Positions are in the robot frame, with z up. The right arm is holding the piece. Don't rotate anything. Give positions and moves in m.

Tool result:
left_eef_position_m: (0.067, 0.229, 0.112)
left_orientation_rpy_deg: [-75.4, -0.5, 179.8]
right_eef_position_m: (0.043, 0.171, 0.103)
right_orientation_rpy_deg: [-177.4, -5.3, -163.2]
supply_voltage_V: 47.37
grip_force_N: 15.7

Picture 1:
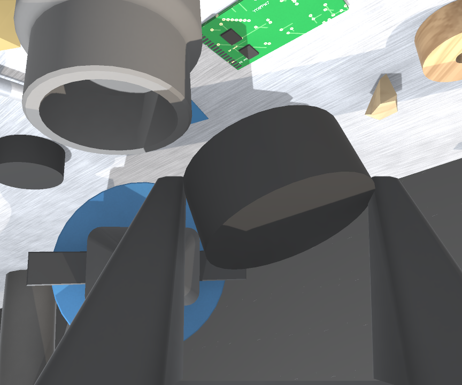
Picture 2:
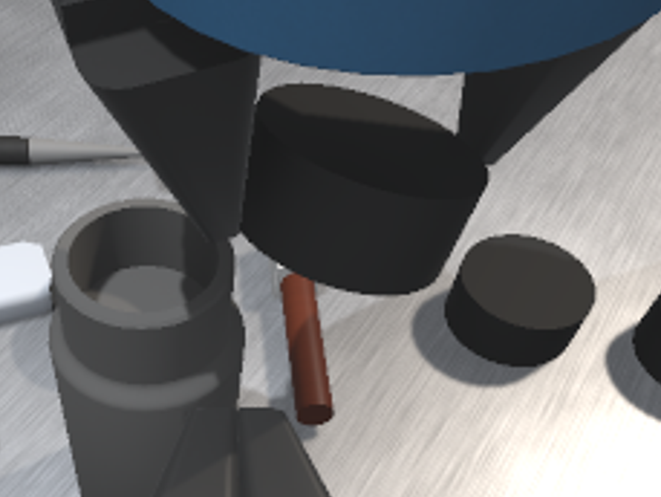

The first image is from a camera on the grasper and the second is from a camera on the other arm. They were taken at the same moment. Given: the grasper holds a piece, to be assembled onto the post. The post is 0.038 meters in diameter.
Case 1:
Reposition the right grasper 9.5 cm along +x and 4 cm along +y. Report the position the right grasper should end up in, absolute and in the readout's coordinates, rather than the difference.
(0.138, 0.211, 0.103)

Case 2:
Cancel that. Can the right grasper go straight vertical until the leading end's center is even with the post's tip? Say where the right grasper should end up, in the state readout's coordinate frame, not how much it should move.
(0.043, 0.171, 0.094)

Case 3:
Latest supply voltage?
47.37 V
